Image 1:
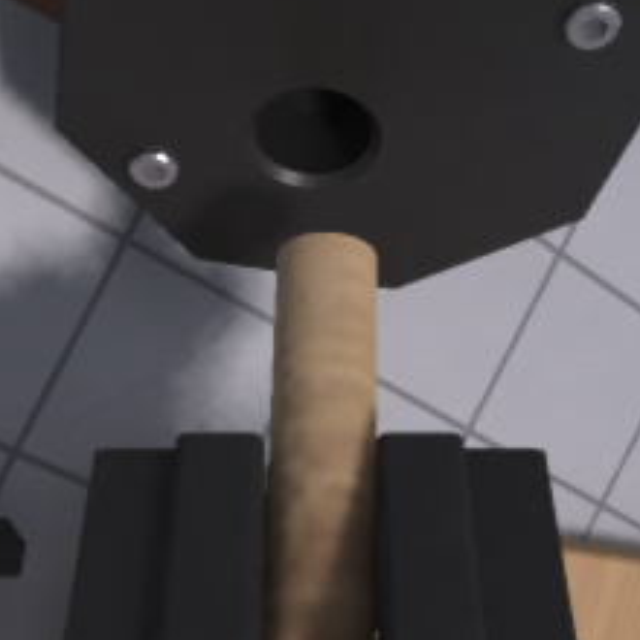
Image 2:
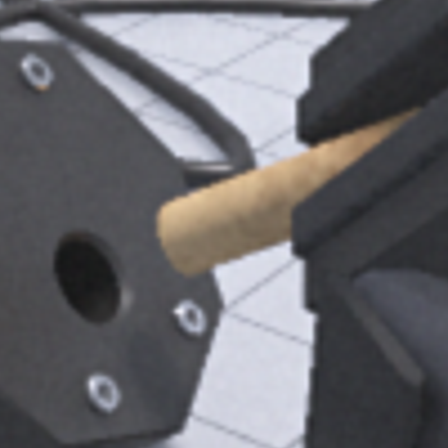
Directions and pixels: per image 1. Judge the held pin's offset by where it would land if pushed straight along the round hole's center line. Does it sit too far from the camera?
Yes.

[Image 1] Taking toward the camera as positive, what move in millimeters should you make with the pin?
2.2 mm

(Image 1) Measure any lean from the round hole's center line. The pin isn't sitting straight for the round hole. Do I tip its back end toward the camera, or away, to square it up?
Toward

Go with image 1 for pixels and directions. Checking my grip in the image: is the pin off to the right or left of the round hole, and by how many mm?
Right, 1.4 mm

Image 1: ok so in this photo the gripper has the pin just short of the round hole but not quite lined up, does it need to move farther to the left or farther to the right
farther to the left
